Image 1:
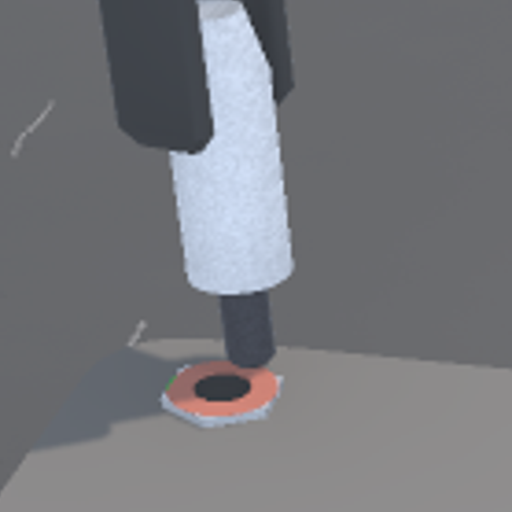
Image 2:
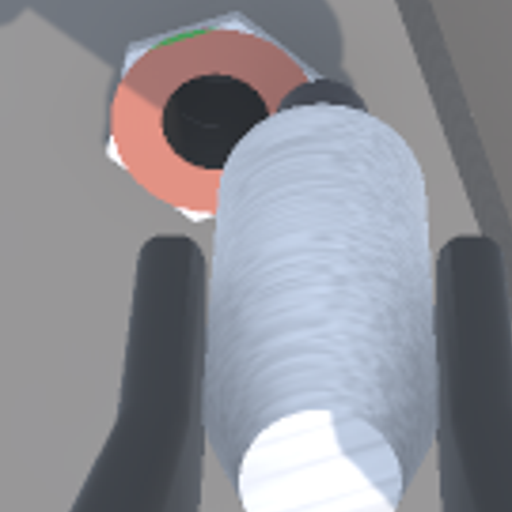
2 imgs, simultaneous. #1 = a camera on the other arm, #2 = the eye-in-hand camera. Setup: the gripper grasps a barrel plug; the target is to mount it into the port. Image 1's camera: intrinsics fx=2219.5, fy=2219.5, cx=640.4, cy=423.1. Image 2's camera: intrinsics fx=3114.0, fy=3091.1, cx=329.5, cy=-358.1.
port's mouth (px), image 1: (222, 388)
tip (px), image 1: (251, 360)
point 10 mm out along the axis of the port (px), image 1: (216, 307)
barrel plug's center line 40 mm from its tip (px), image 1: (207, 15)
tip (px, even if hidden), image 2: (322, 117)
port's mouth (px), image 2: (215, 121)
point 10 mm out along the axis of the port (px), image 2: (210, 207)
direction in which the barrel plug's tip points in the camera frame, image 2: [0.00, -0.26, 0.97]
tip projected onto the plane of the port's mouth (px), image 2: (322, 115)
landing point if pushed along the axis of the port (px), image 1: (252, 363)
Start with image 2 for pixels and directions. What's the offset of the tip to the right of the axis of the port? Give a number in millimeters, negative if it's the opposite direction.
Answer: 6.2
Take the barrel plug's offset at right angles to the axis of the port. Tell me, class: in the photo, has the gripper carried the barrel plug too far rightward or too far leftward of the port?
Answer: It has carried it too far rightward.
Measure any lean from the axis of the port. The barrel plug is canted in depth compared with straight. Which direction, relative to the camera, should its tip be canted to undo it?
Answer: Toward the camera
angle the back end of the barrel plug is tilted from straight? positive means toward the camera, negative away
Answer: +4°
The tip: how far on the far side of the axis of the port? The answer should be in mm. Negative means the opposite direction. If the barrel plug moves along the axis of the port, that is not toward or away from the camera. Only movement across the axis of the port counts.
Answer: -0.6
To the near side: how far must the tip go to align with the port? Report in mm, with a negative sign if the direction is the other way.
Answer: -0.6
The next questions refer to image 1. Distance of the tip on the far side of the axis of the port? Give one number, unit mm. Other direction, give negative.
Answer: 5.2
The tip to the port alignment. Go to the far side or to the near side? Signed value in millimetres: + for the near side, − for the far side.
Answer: 5.2
